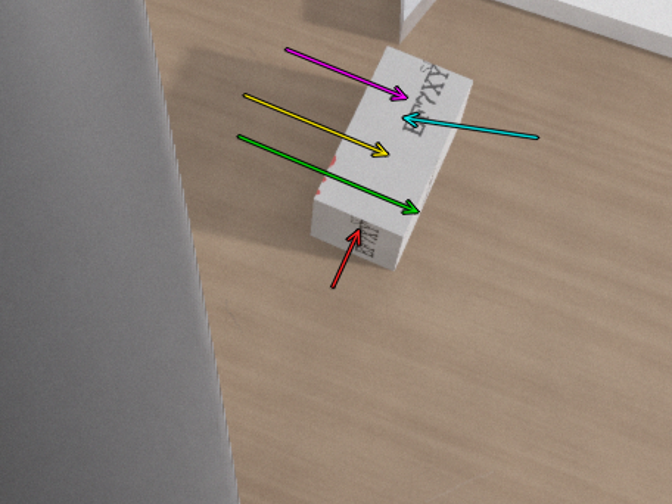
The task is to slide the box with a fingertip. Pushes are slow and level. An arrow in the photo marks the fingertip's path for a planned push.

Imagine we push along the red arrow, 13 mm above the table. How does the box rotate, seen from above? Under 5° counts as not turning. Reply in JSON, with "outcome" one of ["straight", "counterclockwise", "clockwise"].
{"outcome": "straight"}
